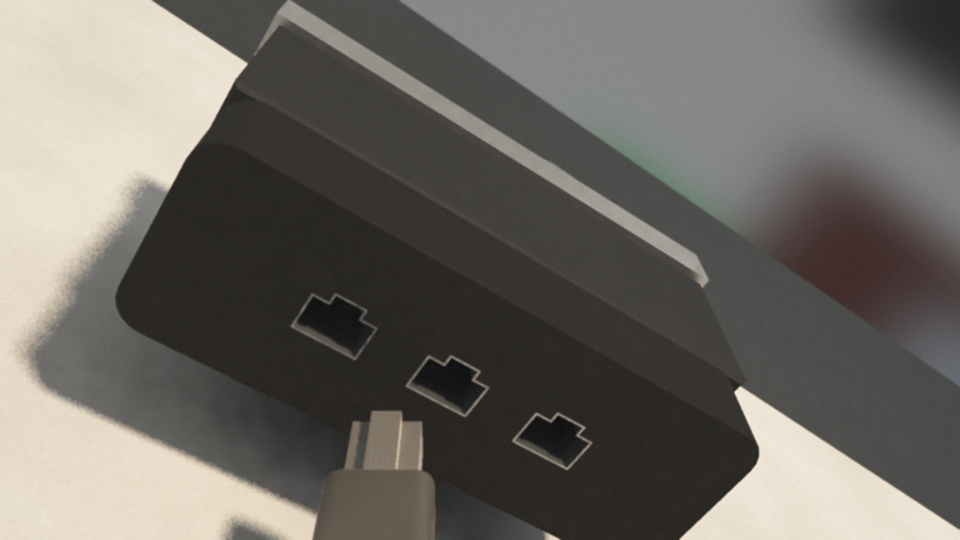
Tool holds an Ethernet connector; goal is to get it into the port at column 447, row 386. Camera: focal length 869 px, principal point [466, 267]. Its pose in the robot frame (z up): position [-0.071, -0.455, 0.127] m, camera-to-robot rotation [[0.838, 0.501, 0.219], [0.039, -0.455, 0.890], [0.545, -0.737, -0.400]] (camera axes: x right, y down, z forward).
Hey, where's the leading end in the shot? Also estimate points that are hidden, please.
[388, 435]
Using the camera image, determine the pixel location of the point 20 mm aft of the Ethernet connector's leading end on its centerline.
[377, 522]
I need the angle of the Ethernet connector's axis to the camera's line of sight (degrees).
40 deg
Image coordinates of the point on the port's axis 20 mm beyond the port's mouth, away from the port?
[444, 460]
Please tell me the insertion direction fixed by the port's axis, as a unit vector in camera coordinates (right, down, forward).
[0.00, -0.48, 0.88]
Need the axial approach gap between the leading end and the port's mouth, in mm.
12.2 mm
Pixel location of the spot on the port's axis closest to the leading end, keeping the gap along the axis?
[445, 429]
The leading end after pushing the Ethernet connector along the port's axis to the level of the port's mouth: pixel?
[393, 392]
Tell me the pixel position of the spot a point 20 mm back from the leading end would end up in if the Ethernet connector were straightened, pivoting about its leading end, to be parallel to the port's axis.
[377, 522]
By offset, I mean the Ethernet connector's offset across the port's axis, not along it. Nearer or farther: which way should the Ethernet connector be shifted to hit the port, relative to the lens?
Nearer
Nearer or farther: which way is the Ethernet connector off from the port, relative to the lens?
Farther
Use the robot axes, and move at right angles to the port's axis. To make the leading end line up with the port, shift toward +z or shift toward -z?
+z
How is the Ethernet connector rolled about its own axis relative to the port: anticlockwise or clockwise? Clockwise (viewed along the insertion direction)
anticlockwise
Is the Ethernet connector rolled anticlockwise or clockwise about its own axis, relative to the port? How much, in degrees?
anticlockwise, 33 deg
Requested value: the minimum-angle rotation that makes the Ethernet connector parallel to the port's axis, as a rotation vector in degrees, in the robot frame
[0, 0, 0]
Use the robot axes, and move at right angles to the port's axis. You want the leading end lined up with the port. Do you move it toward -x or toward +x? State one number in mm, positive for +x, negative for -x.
7.5
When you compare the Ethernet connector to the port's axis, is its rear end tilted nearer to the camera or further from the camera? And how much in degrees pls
0 deg
